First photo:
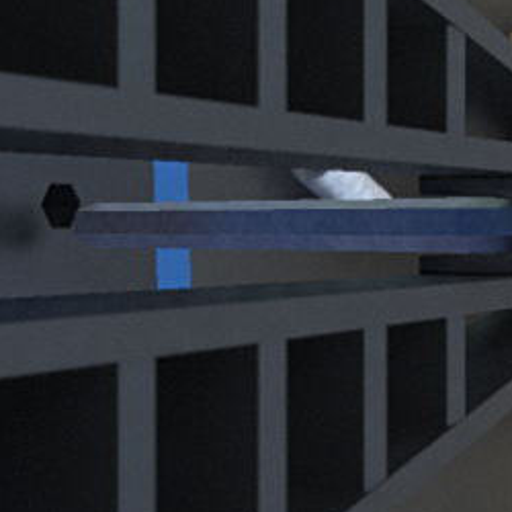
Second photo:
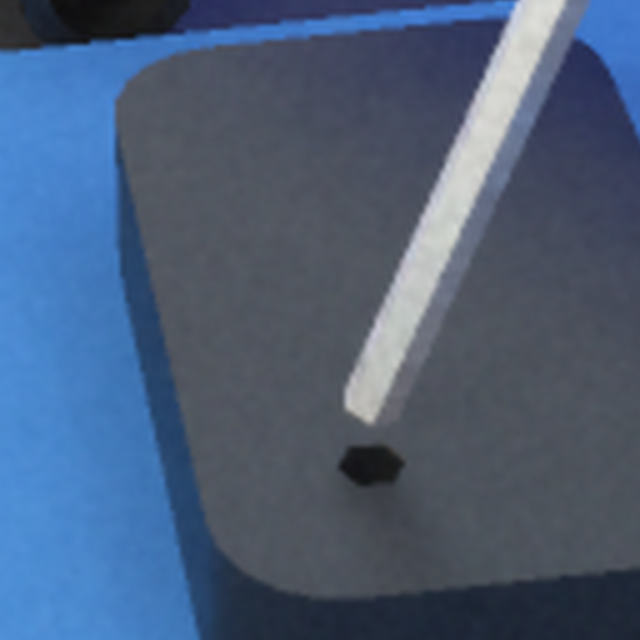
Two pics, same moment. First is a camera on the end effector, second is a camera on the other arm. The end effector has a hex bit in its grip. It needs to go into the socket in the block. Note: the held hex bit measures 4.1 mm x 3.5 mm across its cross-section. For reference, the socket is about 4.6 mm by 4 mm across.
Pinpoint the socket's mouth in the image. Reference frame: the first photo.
(62, 205)

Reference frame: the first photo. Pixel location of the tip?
(92, 225)

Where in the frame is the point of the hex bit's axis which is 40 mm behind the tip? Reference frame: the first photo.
(395, 225)

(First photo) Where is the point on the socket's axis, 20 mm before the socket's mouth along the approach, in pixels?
(257, 196)

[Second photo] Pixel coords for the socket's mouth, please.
(371, 463)

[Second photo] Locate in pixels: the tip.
(369, 410)

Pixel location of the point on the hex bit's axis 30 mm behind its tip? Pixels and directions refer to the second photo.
(536, 38)

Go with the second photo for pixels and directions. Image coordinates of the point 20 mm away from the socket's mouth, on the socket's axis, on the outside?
(382, 232)

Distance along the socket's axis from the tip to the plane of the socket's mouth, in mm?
3.2 mm

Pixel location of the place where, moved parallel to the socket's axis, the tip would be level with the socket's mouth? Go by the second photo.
(367, 445)

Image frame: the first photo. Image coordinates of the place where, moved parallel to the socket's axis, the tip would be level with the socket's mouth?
(61, 226)

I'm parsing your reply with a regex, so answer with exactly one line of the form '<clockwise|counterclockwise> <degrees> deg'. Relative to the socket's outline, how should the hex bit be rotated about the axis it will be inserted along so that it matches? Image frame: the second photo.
clockwise 22 deg

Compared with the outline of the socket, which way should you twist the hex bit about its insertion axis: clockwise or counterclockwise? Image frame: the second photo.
Twist it clockwise.

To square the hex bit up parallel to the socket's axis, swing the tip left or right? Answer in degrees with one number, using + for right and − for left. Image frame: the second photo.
18

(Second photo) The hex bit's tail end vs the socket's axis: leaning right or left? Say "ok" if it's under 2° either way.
Right

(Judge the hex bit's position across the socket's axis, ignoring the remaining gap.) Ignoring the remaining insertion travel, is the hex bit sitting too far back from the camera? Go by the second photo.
Yes.

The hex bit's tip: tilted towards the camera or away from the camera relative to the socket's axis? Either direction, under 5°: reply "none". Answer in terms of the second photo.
Towards

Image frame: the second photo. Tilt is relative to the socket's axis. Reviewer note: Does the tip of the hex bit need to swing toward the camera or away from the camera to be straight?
The tip needs to swing 6° away from the camera.

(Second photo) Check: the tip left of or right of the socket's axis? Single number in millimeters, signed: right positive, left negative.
-0.3

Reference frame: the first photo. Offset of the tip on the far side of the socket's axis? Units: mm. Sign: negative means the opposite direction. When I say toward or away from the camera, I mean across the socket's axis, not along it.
-0.2

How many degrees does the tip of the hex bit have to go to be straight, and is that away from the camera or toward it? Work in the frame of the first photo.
19°, toward the camera

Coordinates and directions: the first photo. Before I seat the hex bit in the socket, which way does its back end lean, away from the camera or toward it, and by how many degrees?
Toward the camera, by 19 degrees.
